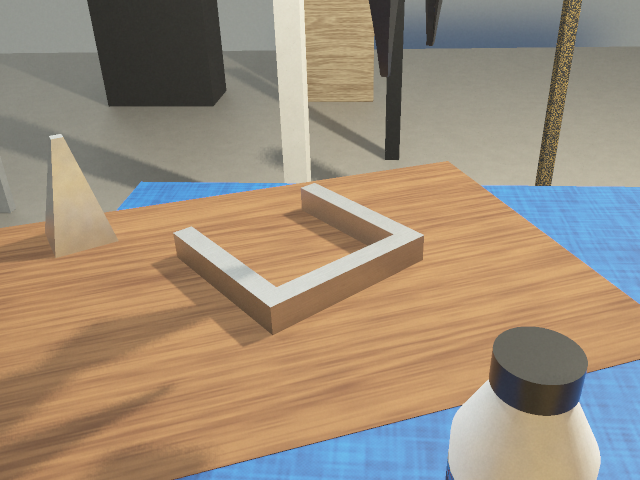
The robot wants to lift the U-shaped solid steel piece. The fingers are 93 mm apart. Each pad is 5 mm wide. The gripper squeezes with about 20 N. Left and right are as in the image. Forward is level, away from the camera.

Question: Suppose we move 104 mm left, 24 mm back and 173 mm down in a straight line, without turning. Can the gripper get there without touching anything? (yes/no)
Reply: no
